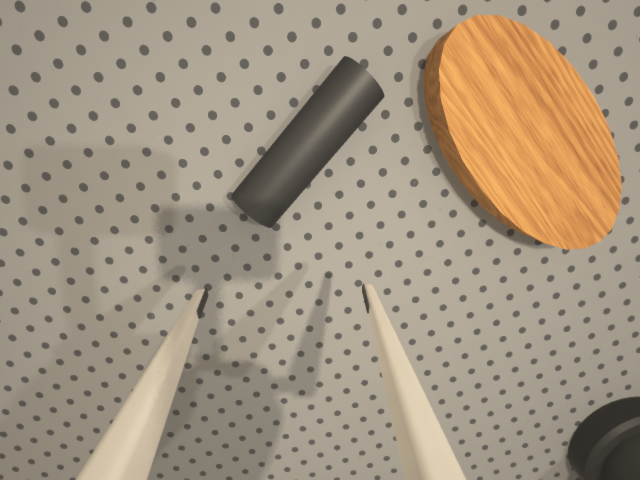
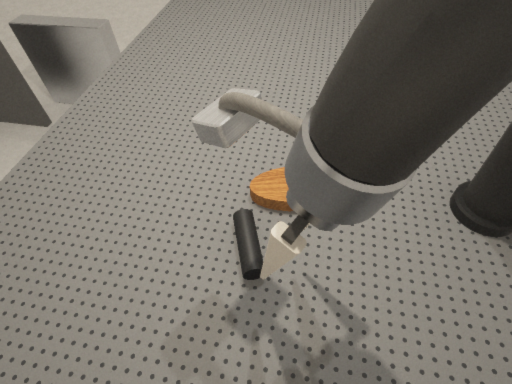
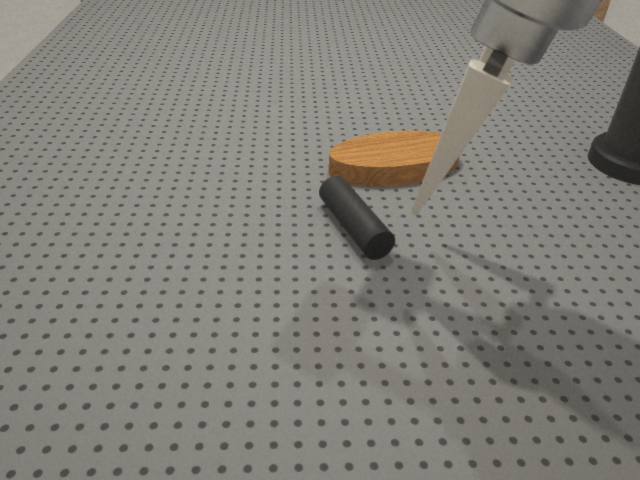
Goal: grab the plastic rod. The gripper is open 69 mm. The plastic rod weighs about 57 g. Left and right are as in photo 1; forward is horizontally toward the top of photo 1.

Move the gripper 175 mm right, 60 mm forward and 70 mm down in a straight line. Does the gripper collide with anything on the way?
Yes
